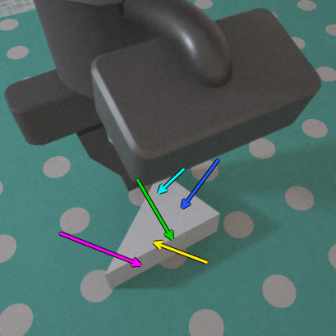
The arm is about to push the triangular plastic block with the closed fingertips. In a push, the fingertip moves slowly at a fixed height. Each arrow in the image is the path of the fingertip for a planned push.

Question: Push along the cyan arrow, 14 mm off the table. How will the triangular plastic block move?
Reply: It slides, and turns counterclockwise by about 25° (seen from above).
